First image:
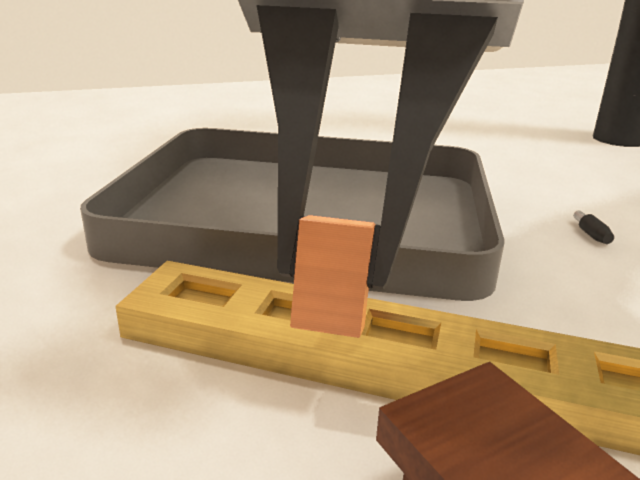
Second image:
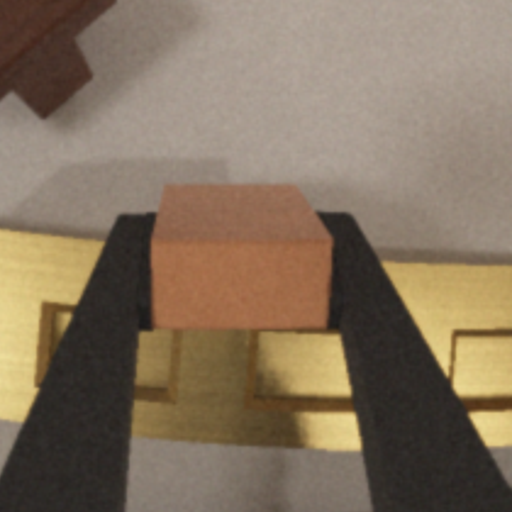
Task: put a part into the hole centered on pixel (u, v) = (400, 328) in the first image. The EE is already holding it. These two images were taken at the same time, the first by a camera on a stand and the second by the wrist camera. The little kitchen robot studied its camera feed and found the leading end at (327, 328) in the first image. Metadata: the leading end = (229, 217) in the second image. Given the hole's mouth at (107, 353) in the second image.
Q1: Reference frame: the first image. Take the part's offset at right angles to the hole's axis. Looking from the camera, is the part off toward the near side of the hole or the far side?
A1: Near side

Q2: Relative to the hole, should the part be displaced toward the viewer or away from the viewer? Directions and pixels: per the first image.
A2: Away from the viewer
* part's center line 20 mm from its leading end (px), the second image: (235, 252)
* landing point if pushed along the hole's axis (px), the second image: (226, 223)
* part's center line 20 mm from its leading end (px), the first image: (334, 266)
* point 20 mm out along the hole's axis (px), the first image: (406, 280)

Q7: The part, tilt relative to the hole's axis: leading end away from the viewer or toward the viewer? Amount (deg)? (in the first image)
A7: 19° toward

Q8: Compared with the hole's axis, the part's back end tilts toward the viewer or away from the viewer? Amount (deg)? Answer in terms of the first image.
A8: 19° away
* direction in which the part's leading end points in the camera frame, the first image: [-0.10, 0.99, 0.14]

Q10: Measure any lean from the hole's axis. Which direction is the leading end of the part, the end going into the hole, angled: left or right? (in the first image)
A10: left

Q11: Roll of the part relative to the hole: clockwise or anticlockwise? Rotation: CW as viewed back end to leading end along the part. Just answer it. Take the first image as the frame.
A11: anticlockwise

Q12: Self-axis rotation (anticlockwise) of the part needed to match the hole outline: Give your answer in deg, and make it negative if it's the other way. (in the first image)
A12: -5
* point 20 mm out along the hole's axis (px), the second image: (92, 366)
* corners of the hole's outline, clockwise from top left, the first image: (372, 312), (435, 324), (431, 345), (365, 332)
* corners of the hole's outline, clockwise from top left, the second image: (50, 312), (172, 325), (166, 393), (44, 379)
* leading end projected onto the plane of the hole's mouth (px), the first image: (326, 361)

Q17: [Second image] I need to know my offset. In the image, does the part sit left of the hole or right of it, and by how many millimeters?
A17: Right of it, 22.4 mm

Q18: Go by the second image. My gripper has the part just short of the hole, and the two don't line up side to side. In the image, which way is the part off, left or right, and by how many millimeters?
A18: Right, 22.4 mm
